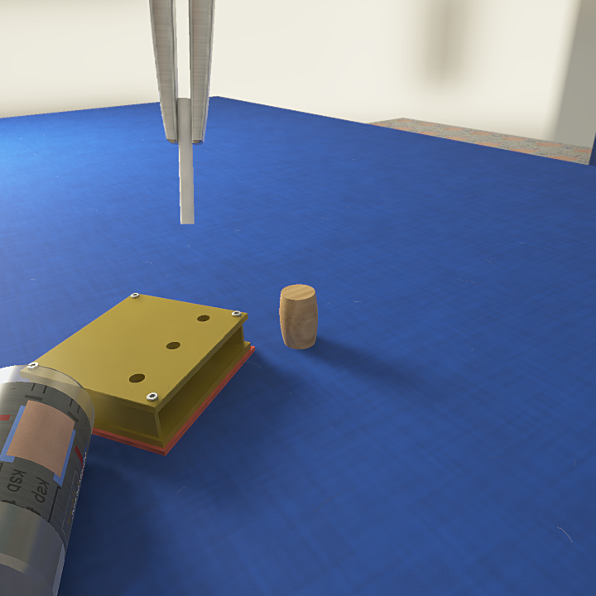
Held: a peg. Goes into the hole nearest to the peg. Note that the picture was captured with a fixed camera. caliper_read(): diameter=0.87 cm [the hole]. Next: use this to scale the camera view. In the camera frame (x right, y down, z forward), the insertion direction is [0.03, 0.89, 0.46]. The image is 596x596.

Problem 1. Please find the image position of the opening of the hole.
[203, 318]
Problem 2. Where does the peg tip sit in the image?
[187, 223]
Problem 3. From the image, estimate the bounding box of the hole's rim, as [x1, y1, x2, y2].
[197, 315, 210, 321]
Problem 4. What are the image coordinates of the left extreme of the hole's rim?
[197, 319]
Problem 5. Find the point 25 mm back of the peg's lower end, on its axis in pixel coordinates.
[186, 181]
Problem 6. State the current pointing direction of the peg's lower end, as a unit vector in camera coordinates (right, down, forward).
[-0.01, 0.98, 0.19]
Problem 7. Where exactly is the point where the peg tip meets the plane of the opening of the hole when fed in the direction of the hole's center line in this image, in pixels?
[200, 318]
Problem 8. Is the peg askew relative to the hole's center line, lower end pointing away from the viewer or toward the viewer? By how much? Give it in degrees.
16° toward
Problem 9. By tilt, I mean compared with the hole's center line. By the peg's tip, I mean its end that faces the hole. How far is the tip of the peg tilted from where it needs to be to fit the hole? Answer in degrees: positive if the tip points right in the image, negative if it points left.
-6°
